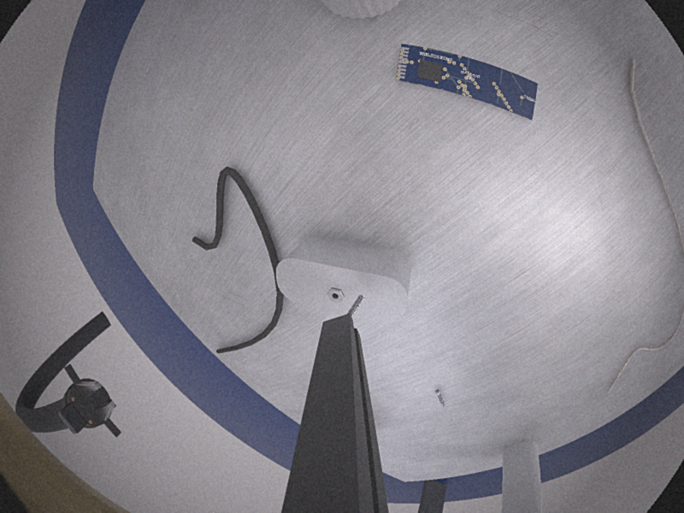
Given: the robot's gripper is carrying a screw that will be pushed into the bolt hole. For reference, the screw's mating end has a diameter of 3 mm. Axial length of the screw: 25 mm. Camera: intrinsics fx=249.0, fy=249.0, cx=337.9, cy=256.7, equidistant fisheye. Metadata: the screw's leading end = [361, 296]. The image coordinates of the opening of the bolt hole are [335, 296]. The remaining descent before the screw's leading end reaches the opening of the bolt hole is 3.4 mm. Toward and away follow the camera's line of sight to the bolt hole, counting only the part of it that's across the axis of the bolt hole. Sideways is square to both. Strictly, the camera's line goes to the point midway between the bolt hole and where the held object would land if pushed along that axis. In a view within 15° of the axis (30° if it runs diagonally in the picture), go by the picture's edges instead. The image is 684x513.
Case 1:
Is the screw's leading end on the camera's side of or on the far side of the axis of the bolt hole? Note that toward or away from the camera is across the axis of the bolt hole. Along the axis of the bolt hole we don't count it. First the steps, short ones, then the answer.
Leading end at [361, 296], bolt hole at [335, 296]
Gap along the axis ≈ 3.4 mm
Pushed straight in, it lands at [363, 292]
Its miss has a component of 15.7 px towards the camera
Scale that way ≈ 1.61 px/mm
Offset = 15.7 / 1.61 = 9.8 mm
Final answer: camera's side
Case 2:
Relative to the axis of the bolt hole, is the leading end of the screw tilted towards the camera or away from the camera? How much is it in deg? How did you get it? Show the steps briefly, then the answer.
If it were straight, the screw would be seen about 37° from end-on
It's seen about 50° from end-on
Its rear end leans 50 - 37 = 13° away from the camera, so its leading end points towards the camera
Final answer: towards, 13 degrees
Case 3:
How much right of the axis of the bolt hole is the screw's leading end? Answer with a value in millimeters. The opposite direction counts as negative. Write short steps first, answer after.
Leading end at [361, 296], bolt hole at [335, 296]
Gap along the axis ≈ 3.4 mm
Pushed straight in, it lands at [363, 292]
Its miss has a component of 23.7 px right
Scale that way ≈ 2.05 px/mm
Offset = 23.7 / 2.05 = 11.6 mm
Final answer: 11.6
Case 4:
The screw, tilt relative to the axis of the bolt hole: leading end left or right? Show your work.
Leading end at [361, 296]
10 mm back along its center line: [352, 311]
If it were straight, that would be at [356, 309]
The difference has a component of 2.5 px left
At about 2.29 px/mm, that's 2.5 / 2.29 = 1.1 mm
Its rear end leans asin(1.1 / 10) = 6° that way, so its leading end points right
Final answer: right
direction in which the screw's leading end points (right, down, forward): [0.47, -0.54, 0.69]
